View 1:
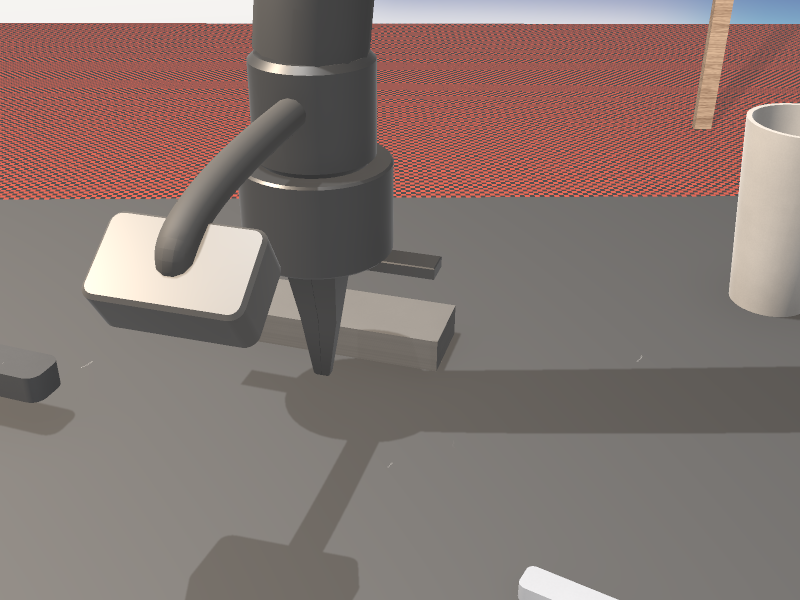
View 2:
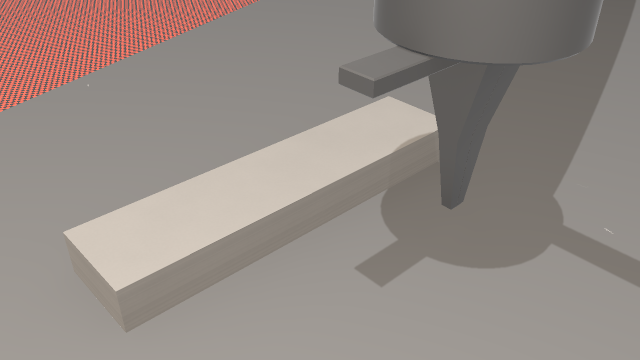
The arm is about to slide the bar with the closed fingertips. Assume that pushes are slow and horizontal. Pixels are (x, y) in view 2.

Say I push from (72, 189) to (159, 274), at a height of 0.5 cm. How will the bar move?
It slides, and turns counterclockwise by about 15° (seen from above).
